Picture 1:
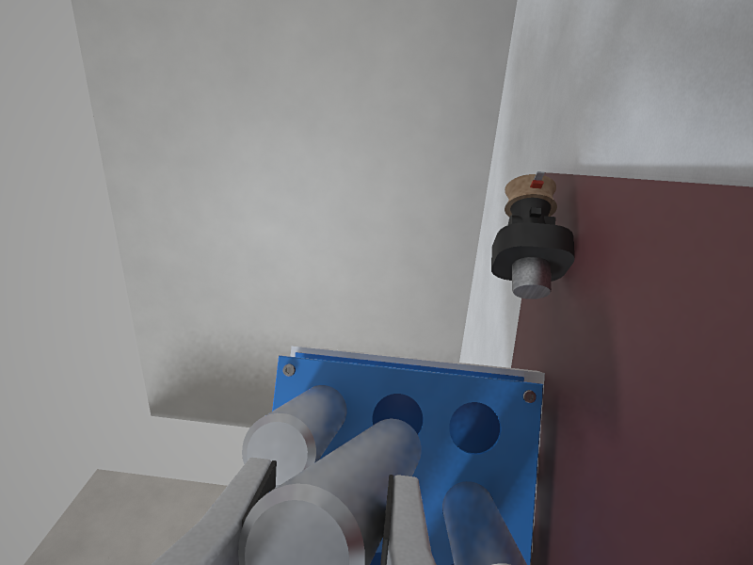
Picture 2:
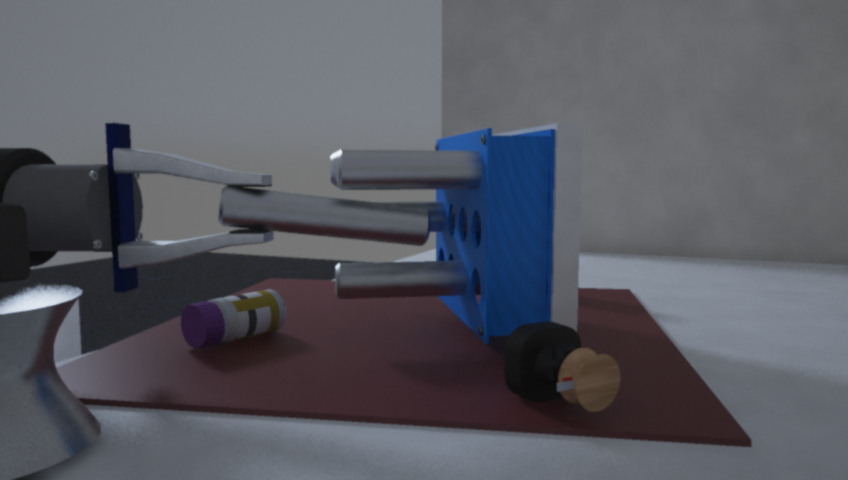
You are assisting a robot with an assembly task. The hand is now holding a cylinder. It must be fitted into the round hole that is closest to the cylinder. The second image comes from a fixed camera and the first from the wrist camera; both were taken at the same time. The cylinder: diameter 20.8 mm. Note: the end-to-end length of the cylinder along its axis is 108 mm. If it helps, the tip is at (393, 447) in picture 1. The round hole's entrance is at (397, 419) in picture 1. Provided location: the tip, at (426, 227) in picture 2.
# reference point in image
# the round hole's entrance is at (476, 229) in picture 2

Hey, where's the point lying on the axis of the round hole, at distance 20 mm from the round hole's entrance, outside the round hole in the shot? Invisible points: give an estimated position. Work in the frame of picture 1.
(396, 428)
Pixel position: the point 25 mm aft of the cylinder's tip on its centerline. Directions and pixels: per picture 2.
(381, 222)
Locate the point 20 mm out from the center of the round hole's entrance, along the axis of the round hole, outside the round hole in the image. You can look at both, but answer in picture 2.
(440, 229)
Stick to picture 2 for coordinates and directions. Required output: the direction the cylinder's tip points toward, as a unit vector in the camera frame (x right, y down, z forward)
[0.97, 0.10, 0.23]
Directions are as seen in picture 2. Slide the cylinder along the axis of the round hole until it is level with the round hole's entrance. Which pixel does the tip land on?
(473, 227)
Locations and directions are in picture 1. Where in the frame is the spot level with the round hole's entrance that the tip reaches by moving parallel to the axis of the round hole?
(394, 433)
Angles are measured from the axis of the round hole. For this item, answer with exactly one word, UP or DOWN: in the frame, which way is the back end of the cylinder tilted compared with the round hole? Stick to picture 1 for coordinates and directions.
UP
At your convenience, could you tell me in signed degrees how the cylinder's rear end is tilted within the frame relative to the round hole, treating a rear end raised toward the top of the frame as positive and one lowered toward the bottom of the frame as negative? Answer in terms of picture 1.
+4°
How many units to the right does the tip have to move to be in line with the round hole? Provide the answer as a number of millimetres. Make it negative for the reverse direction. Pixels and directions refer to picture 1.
1
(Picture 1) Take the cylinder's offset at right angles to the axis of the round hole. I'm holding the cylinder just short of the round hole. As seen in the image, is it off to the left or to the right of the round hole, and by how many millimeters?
To the left, 1 mm
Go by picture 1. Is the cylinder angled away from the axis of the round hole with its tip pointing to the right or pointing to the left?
Right
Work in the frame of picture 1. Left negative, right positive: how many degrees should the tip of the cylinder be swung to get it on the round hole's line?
-7°
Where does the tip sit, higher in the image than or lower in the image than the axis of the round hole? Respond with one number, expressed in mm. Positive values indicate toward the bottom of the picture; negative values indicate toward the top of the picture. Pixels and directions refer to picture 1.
6
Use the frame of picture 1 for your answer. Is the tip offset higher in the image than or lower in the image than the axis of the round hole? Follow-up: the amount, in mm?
Lower, 6 mm
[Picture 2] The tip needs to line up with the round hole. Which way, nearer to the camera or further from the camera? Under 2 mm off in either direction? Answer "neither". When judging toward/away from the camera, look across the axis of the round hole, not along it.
Nearer
